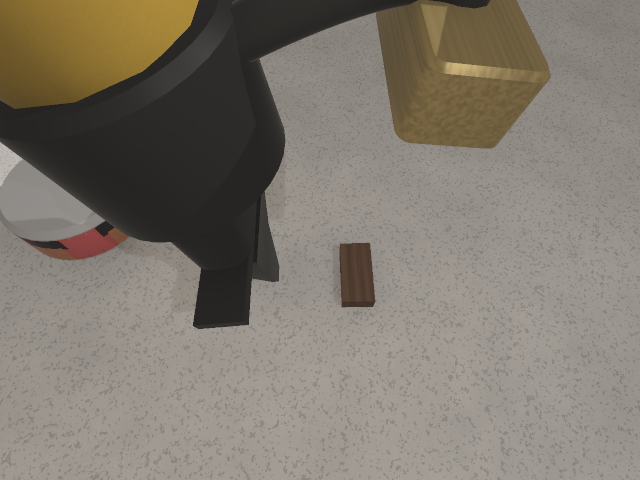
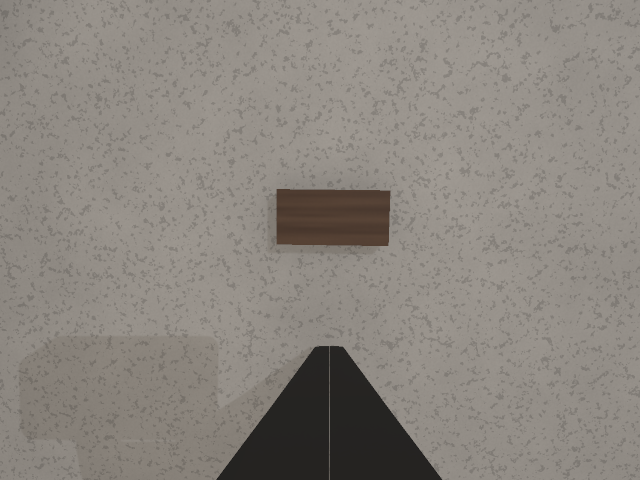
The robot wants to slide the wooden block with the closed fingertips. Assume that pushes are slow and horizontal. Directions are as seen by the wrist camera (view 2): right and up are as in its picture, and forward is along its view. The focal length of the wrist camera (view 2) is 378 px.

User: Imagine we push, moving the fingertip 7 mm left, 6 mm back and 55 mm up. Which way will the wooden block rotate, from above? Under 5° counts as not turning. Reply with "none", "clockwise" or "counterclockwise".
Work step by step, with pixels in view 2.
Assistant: The push goes from [329, 349] to [310, 208].
In view 2, it goes mostly up.
The center of mass is at [332, 216].
The push's line passes left of the center of mass.
Pushing up, left of the center of mass, turns it clockwise.
Answer: clockwise

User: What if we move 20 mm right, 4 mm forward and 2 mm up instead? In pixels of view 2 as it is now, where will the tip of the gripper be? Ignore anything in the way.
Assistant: [378, 343]

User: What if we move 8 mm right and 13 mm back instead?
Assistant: [353, 360]
